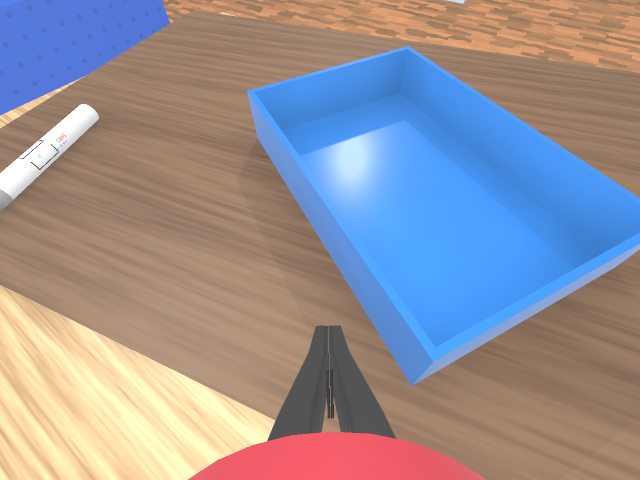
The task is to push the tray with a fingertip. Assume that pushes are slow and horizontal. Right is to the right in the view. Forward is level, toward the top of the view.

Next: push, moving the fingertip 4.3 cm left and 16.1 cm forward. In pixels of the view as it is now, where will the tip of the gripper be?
(263, 117)

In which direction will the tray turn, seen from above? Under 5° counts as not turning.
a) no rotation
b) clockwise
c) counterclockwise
a
